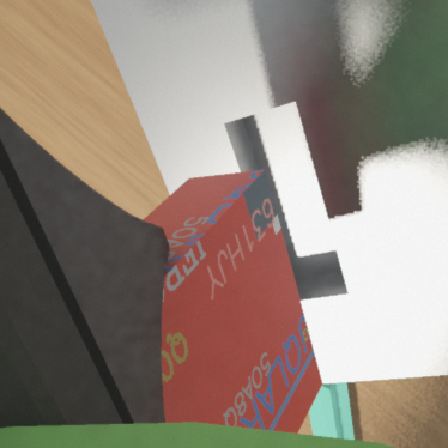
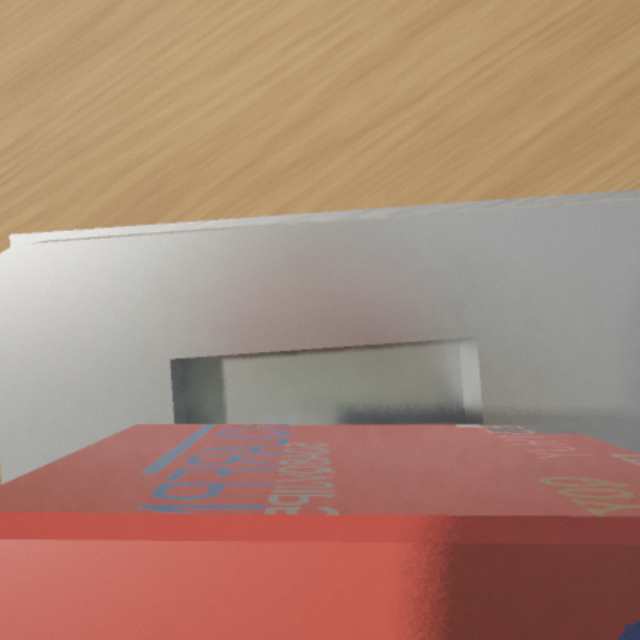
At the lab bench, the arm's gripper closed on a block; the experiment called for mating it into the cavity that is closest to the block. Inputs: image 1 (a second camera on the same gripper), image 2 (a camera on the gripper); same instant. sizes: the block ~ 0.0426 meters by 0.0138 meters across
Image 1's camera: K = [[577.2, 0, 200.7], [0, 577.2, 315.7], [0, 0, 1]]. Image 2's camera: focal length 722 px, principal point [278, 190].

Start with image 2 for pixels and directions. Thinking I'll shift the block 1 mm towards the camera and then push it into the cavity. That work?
No. Swing the block's rear end 11 degrees away from the camera, pivoting on its leading end. Turn it 4 degrees counterclockwise, as seen from its rear end. Then make that move, and guide it straight in.

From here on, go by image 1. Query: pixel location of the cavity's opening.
[289, 213]

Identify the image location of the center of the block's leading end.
[263, 284]

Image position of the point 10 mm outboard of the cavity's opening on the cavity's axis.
[279, 234]

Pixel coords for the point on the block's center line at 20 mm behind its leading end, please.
[209, 358]

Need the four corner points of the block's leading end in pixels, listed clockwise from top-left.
[199, 180], [263, 173], [318, 375], [262, 369]

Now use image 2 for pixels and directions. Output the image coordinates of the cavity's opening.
[327, 401]

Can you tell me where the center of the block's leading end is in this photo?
[342, 494]

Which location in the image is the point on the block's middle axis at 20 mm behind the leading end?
[353, 549]

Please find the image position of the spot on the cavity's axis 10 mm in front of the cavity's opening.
[331, 422]

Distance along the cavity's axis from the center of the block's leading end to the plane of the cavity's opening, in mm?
30 mm

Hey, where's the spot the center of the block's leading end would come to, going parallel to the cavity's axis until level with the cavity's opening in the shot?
[325, 410]

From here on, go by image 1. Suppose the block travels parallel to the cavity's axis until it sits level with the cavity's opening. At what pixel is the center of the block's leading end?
[295, 213]

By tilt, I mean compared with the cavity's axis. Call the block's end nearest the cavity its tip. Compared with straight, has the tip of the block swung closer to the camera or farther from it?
closer

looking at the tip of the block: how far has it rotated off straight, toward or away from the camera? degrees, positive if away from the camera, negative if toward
-8°

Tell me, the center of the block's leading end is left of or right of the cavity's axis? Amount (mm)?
1 mm right
